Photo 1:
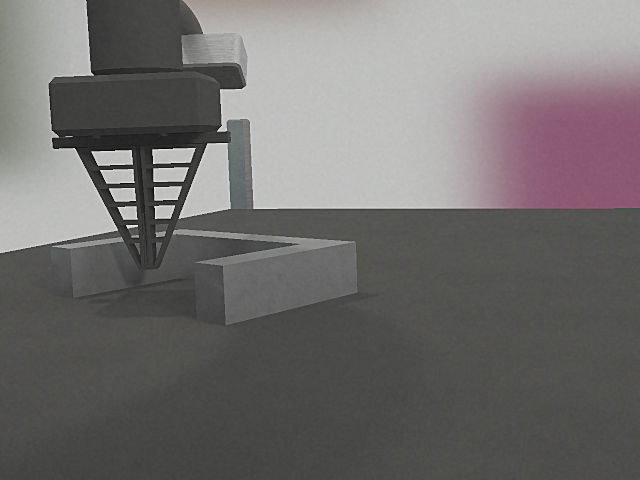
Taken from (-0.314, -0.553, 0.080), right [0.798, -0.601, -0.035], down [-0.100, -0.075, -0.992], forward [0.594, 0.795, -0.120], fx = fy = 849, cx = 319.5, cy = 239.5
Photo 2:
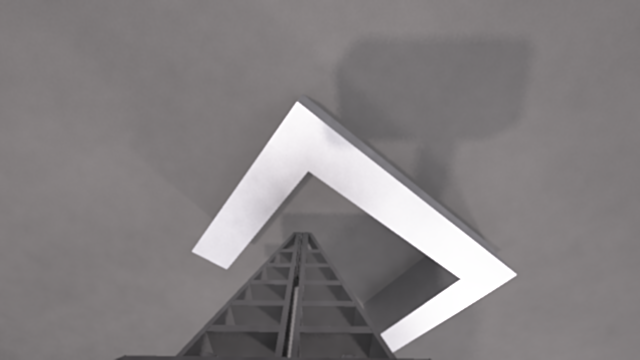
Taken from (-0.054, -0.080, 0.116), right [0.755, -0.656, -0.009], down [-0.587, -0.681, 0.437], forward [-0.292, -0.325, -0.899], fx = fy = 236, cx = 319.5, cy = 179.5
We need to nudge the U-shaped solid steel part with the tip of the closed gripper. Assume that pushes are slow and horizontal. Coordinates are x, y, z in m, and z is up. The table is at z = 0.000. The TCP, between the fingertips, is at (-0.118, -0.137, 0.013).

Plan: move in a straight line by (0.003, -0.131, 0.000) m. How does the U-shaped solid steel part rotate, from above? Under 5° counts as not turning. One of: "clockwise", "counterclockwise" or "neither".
counterclockwise
